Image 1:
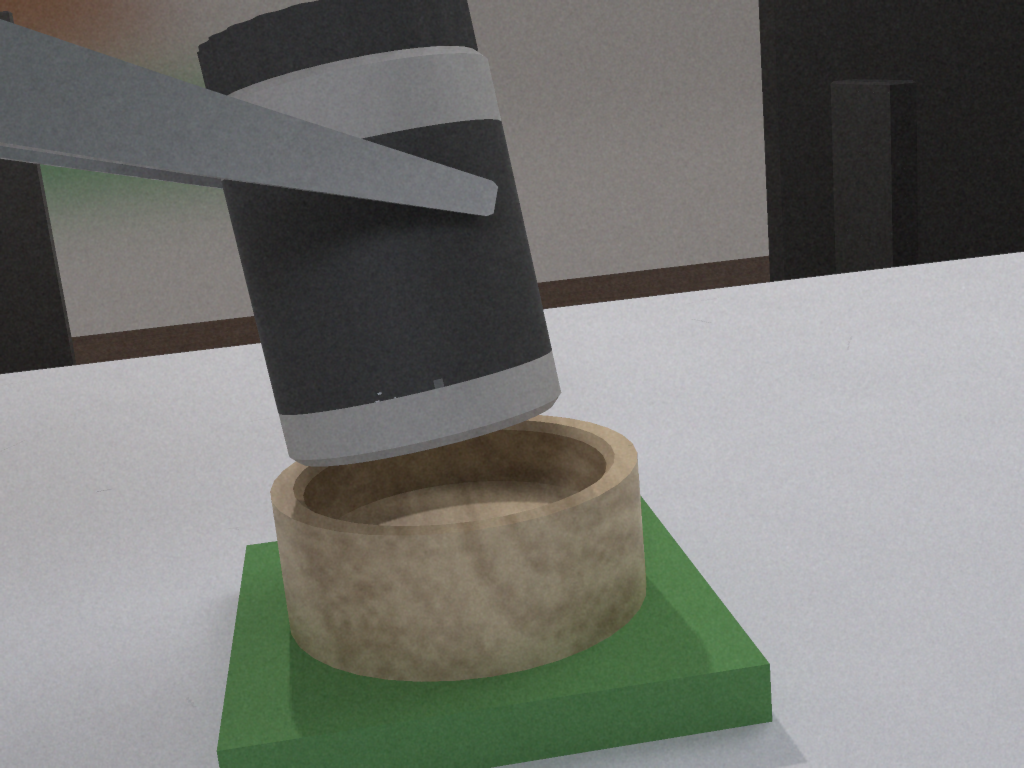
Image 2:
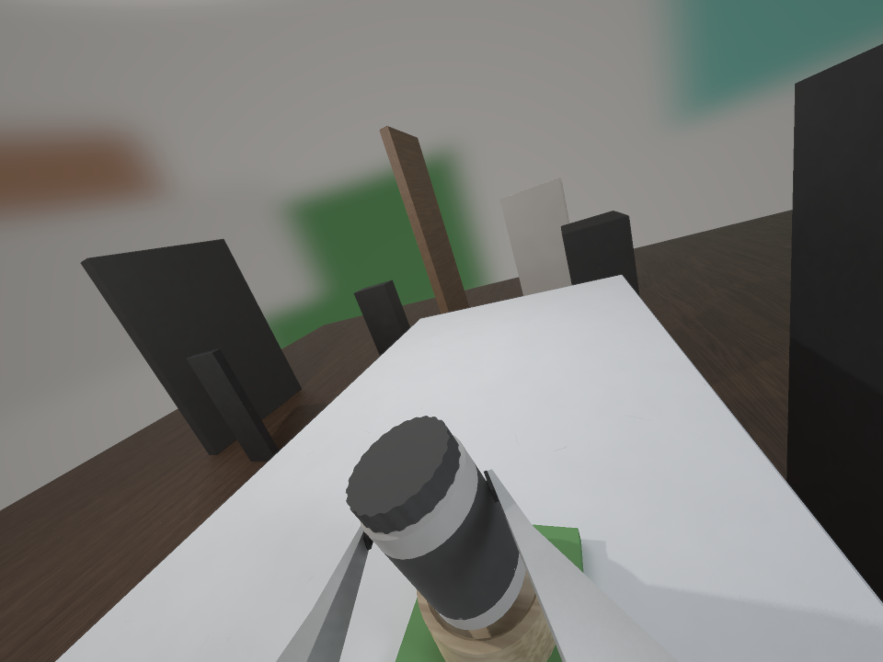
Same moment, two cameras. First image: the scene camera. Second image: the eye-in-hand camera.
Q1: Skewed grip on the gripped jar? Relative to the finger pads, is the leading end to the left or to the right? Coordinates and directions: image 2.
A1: Right
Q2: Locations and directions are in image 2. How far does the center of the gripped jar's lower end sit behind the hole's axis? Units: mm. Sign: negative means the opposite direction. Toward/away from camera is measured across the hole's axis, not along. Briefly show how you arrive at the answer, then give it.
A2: Image 2: leading end at (477, 564), hole at (480, 565)
Image 1: leading end at (427, 430), hole at (454, 466)
Let g be the gap along the axis, d the offset away from image 2's camera, and s the offset to the right in image 2
s ≈ -1.2 mm
In image 2 it looks 1.4 mm out along the axis: 0.59 g + 0.81 d = 1.4
In image 1 it looks 8.6 mm out along the axis: 0.95 g + 0.2 d - 0.24 s = 8.6
Solving: g = 9.9 mm, d = -5.5 mm
So: -5.5
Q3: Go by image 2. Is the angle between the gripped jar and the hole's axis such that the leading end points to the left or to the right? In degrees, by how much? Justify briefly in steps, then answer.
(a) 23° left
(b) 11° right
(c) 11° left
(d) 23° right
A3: Leading end at (477, 564)
50 mm back along its center line: (436, 509)
If it were straight, that would be at (451, 500)
The difference has a component of 18.1 px to the left
At about 1.9 px/mm, that's 18.1 / 1.9 = 9.5 mm
Its rear end leans asin(9.5 / 50) = 11° that way, so its leading end points to the right
So: b
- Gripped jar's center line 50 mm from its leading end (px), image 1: (375, 209)
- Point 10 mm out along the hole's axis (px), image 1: (449, 424)
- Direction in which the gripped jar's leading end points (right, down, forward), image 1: [0.22, 0.97, 0.11]
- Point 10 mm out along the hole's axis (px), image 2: (475, 554)
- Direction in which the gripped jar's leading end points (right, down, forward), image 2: [0.48, 0.82, 0.31]
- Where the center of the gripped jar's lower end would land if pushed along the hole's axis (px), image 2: (481, 575)
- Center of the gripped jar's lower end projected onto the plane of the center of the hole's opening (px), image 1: (432, 472)
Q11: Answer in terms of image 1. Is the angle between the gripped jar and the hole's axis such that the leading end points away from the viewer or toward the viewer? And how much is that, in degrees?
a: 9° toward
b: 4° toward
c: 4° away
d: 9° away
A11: a
